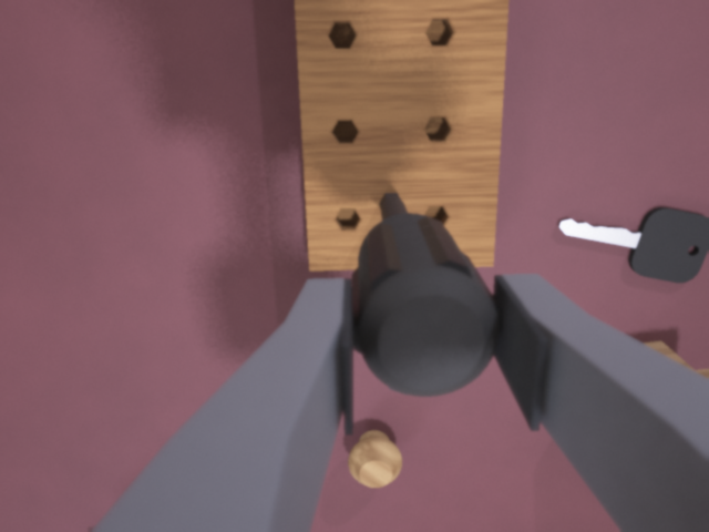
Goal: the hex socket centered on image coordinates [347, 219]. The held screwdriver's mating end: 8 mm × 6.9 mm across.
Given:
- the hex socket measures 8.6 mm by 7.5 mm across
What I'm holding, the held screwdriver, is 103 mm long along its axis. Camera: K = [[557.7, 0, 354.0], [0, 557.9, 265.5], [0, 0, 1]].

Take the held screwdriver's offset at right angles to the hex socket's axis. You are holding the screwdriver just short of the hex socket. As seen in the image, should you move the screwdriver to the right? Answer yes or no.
No
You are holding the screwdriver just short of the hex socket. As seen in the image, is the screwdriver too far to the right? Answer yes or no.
Yes
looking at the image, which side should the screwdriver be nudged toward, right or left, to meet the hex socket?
left
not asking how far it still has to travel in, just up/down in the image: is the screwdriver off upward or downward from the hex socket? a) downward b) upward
b
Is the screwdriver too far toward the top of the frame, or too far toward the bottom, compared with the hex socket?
Too far toward the top
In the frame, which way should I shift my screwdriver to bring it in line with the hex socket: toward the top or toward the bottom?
bottom
